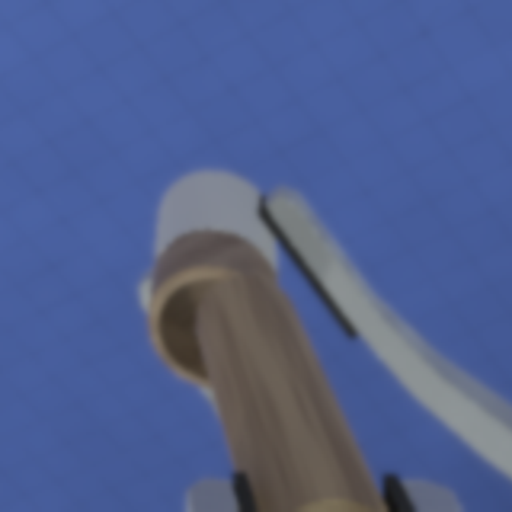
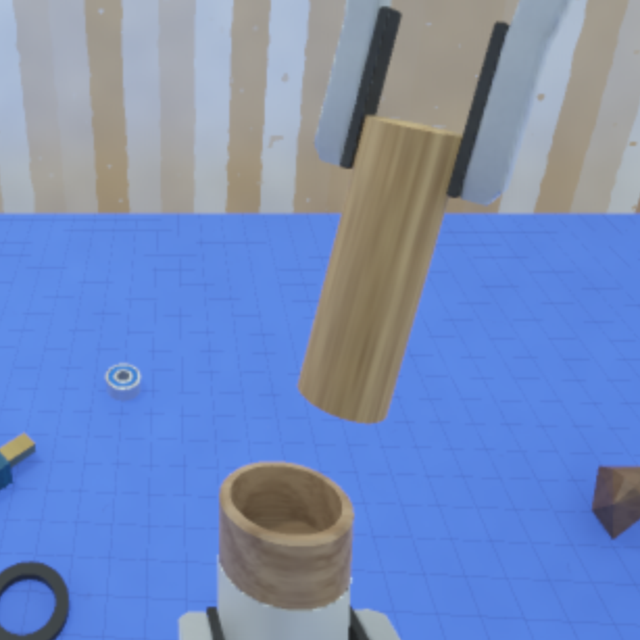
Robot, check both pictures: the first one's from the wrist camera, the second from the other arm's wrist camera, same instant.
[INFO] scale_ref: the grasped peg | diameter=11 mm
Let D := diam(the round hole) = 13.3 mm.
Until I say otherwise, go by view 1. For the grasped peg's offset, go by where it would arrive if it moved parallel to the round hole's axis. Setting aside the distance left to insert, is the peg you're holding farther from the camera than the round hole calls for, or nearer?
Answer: Nearer

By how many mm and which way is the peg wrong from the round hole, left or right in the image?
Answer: 4 mm right

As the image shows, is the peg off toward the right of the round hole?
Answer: Yes

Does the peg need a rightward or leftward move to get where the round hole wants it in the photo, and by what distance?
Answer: Leftward, 4 mm

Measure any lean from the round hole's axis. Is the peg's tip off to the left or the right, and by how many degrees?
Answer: The left, 10°

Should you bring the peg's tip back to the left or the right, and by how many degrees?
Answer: The right, 10°

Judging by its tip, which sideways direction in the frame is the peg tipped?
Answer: Left

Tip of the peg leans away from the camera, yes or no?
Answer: Yes
